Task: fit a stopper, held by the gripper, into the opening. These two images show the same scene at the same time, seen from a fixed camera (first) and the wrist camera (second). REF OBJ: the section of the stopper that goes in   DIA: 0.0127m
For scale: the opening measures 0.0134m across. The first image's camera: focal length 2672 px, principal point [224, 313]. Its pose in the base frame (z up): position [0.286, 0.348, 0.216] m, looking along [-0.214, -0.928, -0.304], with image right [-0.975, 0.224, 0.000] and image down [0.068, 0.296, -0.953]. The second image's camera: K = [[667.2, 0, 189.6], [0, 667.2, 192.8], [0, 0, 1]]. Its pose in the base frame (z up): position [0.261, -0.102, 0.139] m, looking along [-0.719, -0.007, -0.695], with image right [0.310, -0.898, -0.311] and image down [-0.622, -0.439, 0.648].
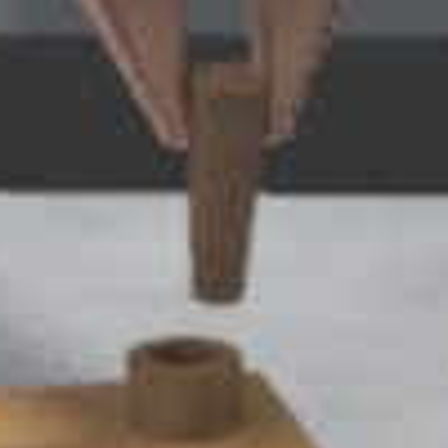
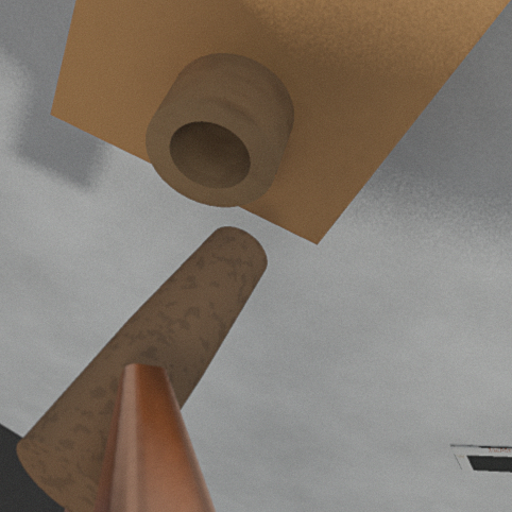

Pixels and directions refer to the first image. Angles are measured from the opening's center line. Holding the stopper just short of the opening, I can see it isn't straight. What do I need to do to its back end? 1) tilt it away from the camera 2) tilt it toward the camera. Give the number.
1
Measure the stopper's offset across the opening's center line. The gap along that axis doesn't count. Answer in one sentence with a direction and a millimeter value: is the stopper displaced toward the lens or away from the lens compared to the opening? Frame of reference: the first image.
It is displaced 12.5 mm away from the lens.
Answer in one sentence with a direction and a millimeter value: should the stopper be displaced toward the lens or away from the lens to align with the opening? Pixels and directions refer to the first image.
It should be displaced 12.5 mm toward the lens.
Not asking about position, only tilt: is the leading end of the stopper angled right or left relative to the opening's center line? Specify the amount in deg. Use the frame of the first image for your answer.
left, 3 degrees
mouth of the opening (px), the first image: [184, 354]
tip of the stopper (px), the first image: [217, 293]
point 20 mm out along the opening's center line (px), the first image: [183, 249]
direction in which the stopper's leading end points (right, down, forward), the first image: [-0.05, 0.86, 0.50]
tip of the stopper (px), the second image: [238, 252]
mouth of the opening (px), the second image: [209, 156]
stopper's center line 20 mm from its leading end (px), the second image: [172, 338]
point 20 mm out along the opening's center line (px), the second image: [166, 245]
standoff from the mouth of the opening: 7.9 mm
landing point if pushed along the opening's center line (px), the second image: [250, 219]
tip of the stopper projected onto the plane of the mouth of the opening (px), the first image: [217, 333]
